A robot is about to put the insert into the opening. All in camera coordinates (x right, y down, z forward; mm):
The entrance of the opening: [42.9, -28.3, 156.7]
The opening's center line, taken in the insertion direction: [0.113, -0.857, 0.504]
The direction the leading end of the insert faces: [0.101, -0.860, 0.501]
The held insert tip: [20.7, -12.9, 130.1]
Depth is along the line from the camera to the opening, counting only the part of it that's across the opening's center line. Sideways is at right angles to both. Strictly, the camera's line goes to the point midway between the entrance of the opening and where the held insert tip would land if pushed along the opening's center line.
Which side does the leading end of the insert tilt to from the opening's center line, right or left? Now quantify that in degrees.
left, 1°
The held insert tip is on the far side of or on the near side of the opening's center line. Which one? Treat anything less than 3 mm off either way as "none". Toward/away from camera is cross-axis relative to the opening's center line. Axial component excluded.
near side
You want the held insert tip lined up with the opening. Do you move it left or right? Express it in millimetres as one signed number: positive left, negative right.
-16.0
